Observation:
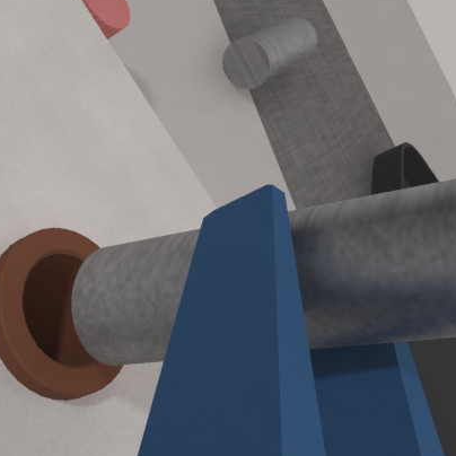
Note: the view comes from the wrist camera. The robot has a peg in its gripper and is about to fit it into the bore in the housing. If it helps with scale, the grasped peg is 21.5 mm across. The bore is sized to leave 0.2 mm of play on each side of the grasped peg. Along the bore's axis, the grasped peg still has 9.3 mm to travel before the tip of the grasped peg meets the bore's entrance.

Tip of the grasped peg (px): (114, 304)
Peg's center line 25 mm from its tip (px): (227, 288)
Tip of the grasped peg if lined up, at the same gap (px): (107, 292)
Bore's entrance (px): (73, 307)
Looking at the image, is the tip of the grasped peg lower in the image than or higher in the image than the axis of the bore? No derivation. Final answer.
Lower
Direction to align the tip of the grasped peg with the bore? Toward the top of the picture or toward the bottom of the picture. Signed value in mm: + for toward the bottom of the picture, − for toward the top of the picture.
-3
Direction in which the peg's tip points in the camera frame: [-0.85, 0.22, 0.48]
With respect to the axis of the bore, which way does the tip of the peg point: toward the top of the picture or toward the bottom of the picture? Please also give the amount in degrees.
11° up
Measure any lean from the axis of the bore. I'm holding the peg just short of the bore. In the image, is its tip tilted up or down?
Up
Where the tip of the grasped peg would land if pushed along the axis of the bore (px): (80, 318)
